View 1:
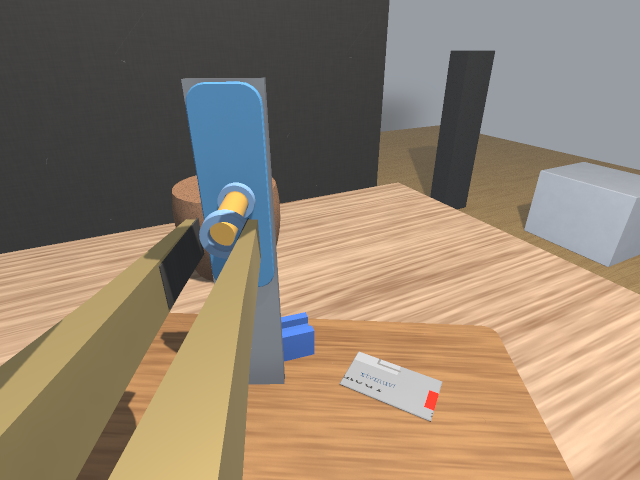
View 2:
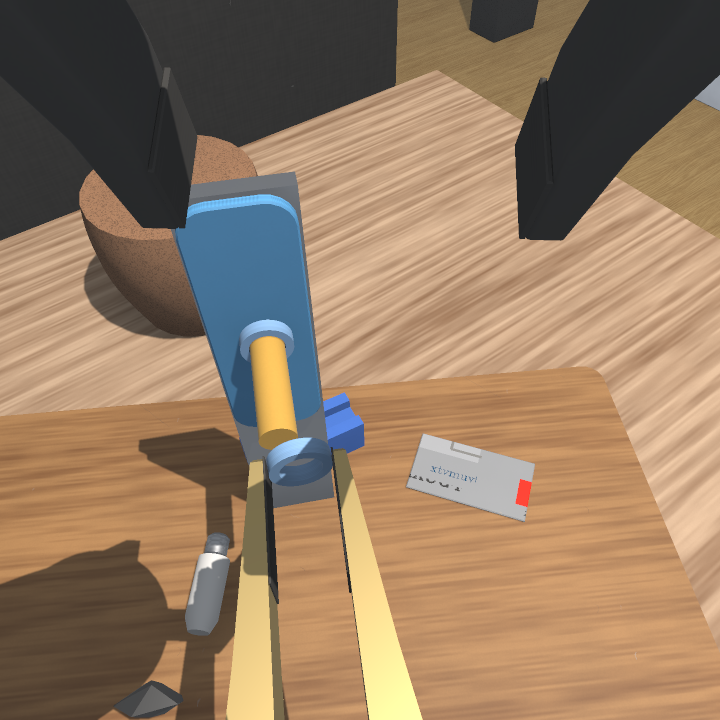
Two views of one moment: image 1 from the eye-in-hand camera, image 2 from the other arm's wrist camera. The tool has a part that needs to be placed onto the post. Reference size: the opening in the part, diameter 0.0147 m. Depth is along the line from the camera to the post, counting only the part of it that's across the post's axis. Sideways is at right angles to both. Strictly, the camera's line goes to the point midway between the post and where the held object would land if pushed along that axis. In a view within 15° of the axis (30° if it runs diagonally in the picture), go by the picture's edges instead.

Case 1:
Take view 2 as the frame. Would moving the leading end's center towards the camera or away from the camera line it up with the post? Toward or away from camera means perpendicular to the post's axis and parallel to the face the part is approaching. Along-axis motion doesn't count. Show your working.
View 2: leading end at (298, 454), post at (278, 439)
View 1: leading end at (226, 231), post at (220, 235)
Let g be the gap along the axis, d the offset away from view 2's camera, and s the offset to the right in view 2
s ≈ 6.0 mm
In view 2 it looks 5.9 mm out along the axis: 0.85 g + 0.53 d - 0.01 s = 5.9
In view 1 it looks -2.8 mm out along the axis: 0.49 g + 0.78 d - 0.39 s = -2.8
Solving: g = 12.1 mm, d = -8.2 mm
=> away

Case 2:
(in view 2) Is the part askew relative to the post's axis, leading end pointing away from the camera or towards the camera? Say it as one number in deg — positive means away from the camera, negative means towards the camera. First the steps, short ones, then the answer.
Leading end at (298, 454)
10 mm back along its center line: (303, 481)
If it were straight, that would be at (301, 481)
The difference has a component of 0.2 px away from the camera
At about 1.46 px/mm, that's 0.2 / 1.46 = 0.1 mm
Its back end leans asin(0.1 / 10) = 1° that way, so its leading end points towards the camera
=> -1

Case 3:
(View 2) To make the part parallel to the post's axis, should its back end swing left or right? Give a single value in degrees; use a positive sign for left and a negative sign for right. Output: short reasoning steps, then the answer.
Leading end at (298, 454)
10 mm back along its center line: (303, 481)
If it were straight, that would be at (301, 481)
The difference has a component of 1.8 px right
At about 3.09 px/mm, that's 1.8 / 3.09 = 0.6 mm
Its back end leans asin(0.6 / 10) = 3° that way, so its leading end points left
=> +3

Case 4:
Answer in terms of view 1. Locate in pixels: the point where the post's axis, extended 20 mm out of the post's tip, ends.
(210, 255)

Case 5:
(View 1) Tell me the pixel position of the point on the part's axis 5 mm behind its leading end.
(224, 236)

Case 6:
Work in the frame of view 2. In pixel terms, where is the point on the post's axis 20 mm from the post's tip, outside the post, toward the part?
(284, 489)

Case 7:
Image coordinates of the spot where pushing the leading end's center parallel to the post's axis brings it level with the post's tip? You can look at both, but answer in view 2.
(293, 424)

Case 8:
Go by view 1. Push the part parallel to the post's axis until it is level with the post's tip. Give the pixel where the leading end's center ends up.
(231, 220)
